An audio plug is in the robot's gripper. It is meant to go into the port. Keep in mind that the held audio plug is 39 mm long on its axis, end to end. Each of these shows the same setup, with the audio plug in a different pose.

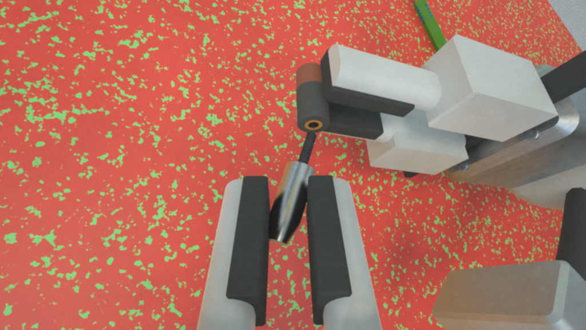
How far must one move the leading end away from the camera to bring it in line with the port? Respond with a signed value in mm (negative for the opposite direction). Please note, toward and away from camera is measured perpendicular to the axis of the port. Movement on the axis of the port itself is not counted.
1.1
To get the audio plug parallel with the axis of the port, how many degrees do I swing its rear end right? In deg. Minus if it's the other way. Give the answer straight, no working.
17.7
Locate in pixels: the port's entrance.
[313, 125]
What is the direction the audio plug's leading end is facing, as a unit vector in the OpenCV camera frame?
[0.29, -0.87, 0.41]
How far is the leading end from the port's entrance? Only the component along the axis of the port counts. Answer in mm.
4.2 mm

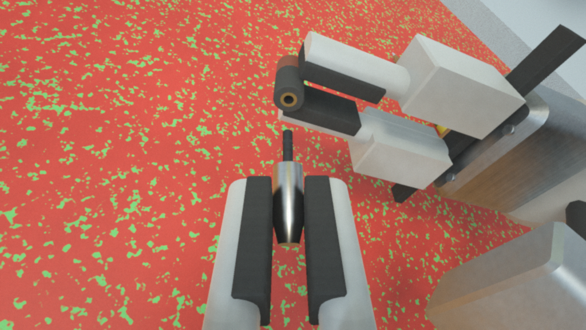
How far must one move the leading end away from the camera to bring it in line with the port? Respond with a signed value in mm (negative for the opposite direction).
-3.1
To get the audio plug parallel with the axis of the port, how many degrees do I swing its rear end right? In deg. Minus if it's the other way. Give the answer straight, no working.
-2.9
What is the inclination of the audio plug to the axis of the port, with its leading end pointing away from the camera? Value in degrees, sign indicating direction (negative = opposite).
-17.6
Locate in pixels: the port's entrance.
[288, 99]
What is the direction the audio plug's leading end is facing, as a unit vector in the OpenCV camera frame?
[-0.02, -0.91, 0.42]
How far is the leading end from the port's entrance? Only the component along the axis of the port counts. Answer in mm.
14.4 mm

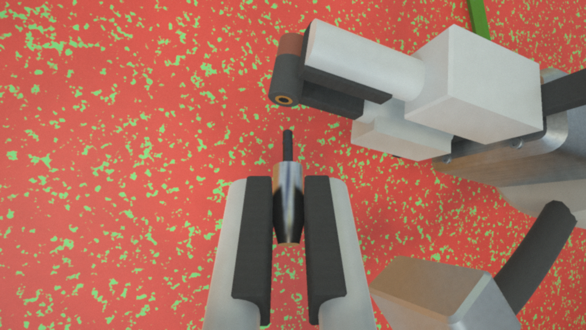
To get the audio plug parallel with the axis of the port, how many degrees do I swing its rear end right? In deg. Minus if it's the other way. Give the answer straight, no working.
-9.3
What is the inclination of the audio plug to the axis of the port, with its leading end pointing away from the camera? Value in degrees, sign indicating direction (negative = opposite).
12.2
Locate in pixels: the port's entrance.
[283, 100]
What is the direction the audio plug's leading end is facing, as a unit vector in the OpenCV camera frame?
[-0.02, -0.91, 0.42]
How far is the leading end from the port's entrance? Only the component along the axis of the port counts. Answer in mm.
11.4 mm

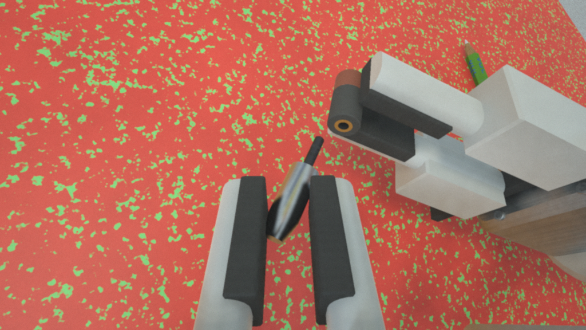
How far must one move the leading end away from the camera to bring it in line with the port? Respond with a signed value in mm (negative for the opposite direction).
-2.2
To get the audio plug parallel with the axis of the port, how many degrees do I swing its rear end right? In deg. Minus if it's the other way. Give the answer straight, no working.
11.2
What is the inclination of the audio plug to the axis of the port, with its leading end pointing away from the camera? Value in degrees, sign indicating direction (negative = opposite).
-3.9
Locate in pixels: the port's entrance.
[343, 125]
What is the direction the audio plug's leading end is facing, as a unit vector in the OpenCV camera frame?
[0.39, -0.80, 0.45]
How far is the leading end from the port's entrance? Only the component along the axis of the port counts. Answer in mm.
5.4 mm

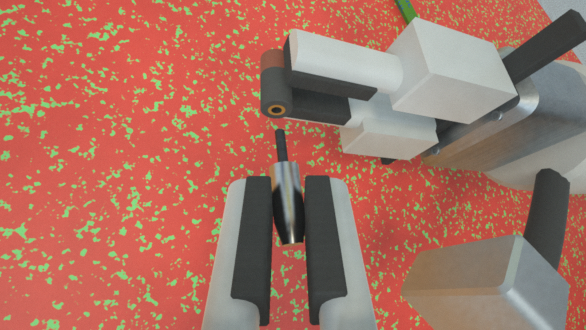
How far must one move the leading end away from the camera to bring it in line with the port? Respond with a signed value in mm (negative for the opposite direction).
0.8
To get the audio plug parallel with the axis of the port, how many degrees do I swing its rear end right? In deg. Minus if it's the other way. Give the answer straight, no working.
-4.2
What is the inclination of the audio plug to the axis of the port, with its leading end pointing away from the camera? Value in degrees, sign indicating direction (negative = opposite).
-1.4
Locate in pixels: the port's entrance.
[276, 110]
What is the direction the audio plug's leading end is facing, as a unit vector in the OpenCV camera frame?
[-0.12, -0.92, 0.39]
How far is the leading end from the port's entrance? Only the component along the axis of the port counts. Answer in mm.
9.0 mm

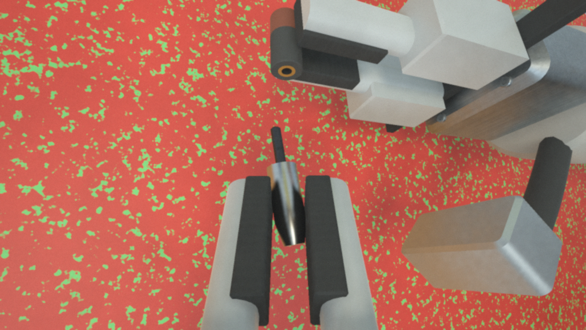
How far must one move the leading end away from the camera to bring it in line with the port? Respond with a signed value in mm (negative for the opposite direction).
-0.7
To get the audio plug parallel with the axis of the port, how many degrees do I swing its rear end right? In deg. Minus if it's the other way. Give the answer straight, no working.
-7.7
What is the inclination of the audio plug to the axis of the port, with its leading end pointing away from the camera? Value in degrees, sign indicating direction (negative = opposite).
-1.5
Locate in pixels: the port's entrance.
[286, 71]
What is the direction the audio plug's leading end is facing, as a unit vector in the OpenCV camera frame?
[-0.17, -0.94, 0.29]
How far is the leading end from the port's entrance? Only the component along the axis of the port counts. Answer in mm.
22.2 mm

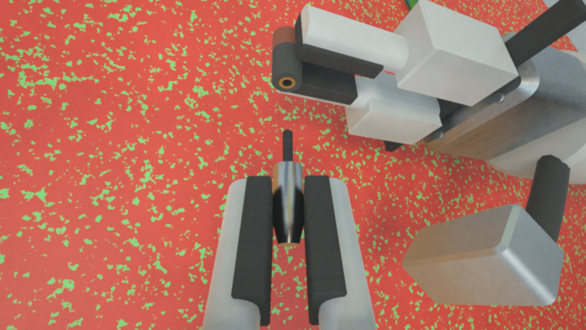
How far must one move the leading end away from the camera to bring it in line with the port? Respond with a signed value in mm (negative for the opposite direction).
0.0
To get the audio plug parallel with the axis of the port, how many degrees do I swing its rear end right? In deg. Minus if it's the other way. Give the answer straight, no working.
0.0
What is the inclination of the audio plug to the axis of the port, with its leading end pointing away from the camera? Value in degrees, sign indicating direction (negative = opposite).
0.0
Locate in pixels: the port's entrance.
[287, 82]
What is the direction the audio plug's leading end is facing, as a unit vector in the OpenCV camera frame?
[-0.02, -0.91, 0.42]
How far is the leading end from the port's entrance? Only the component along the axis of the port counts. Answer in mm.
21.5 mm

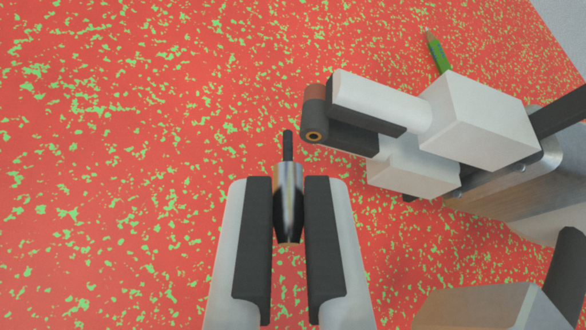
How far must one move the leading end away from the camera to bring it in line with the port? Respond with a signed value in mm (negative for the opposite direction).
13.4
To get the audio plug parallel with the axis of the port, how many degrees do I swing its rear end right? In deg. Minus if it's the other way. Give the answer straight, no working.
-6.8
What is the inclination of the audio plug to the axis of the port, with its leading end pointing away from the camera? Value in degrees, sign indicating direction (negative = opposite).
-4.8
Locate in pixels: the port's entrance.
[313, 136]
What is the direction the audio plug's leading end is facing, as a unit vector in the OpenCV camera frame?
[-0.02, -0.91, 0.42]
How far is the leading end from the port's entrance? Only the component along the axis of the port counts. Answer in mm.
8.7 mm
